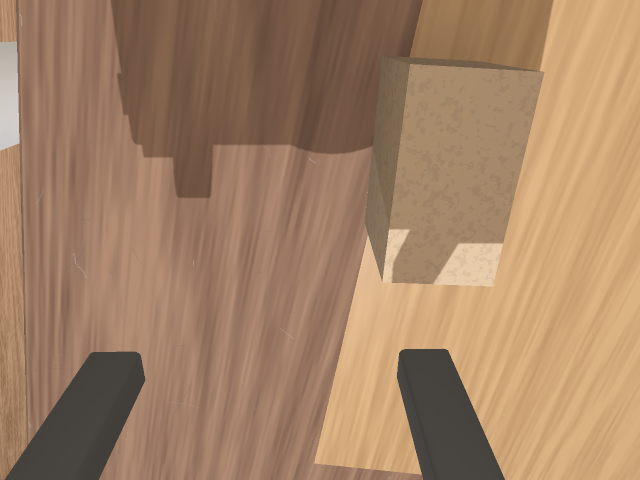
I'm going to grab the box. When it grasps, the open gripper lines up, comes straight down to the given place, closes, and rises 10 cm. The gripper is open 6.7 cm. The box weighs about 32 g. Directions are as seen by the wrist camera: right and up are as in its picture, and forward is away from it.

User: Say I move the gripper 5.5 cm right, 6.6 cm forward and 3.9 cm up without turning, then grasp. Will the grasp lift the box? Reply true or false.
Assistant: true

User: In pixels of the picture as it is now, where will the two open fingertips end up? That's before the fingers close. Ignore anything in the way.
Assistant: (342, 224) and (504, 223)
